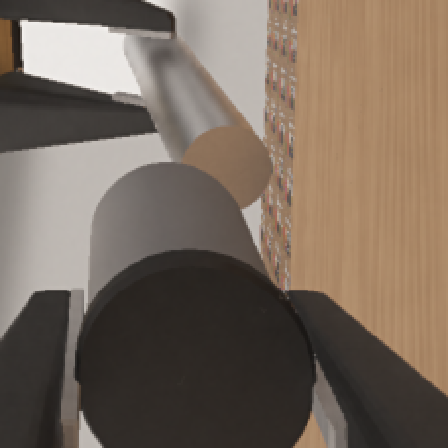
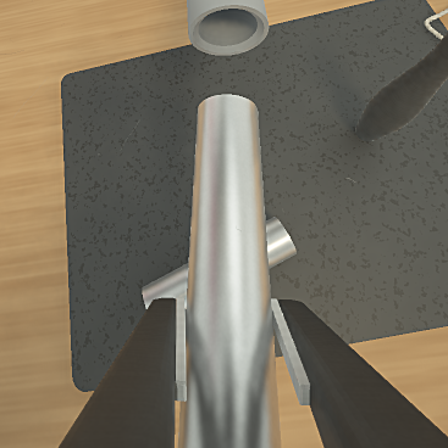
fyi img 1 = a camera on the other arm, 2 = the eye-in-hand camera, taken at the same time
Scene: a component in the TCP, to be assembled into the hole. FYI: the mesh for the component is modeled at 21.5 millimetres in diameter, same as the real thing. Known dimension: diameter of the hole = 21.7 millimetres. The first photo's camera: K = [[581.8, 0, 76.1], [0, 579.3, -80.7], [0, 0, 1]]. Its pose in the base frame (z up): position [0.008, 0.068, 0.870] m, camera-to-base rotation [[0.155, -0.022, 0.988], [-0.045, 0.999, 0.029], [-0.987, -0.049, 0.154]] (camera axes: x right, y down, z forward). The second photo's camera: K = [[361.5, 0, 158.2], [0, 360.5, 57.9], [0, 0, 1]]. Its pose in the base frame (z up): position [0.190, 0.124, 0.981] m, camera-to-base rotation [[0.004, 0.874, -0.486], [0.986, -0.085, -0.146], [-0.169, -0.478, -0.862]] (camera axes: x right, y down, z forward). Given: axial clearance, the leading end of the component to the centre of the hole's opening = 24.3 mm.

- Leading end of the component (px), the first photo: [226, 170]
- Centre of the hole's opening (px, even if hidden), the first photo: [168, 238]
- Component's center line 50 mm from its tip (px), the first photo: [174, 83]
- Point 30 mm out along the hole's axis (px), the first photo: [154, 166]
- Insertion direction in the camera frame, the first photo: [-0.05, 0.03, -1.00]
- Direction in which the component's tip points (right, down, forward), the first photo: [0.07, 0.12, -0.99]
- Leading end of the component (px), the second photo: [227, 111]
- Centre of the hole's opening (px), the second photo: [228, 32]
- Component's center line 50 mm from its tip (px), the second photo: [228, 265]
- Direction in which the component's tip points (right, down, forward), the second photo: [0.12, -0.75, 0.66]
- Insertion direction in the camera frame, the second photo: [0.01, -0.82, 0.58]
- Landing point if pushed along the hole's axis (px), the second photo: [221, 57]
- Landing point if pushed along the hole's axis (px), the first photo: [253, 229]
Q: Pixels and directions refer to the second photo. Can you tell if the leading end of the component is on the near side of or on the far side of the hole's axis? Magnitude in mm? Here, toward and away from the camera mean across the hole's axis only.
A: Far side, 15 mm
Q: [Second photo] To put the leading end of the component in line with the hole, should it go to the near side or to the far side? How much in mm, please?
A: Near side, 15 mm
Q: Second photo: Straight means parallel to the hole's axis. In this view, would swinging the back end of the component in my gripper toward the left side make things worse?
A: Yes
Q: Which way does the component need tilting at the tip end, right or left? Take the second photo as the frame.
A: Left
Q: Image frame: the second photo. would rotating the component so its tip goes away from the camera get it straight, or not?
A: no
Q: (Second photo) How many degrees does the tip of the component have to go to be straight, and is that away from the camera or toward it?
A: 7°, toward the camera
